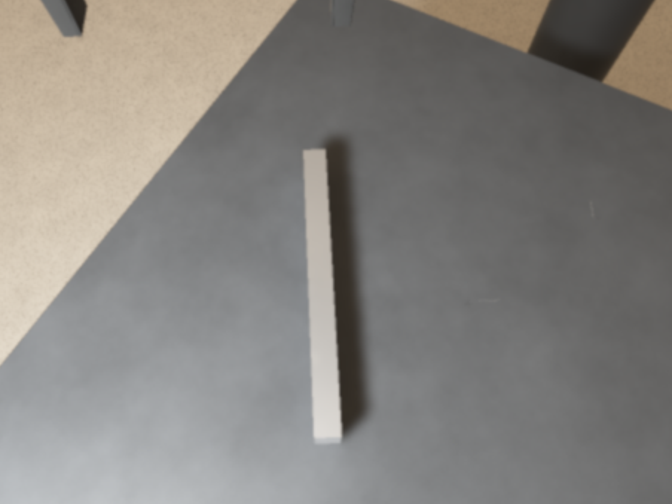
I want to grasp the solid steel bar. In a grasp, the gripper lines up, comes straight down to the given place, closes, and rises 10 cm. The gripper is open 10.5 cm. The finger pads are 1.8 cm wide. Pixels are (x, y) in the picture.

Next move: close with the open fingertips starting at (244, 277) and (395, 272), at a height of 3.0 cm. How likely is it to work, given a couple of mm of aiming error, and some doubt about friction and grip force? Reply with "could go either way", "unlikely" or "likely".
could go either way
